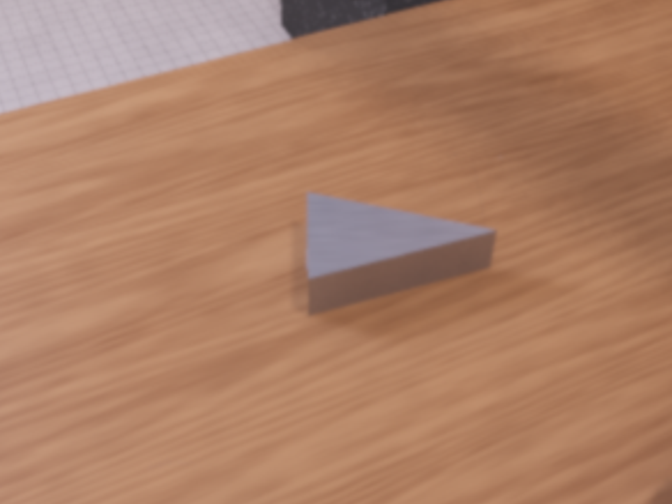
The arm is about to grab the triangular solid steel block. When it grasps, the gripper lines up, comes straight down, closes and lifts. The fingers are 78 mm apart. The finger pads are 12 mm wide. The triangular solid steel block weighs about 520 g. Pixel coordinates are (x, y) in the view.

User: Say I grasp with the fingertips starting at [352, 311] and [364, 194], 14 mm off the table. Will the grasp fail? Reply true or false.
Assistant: false
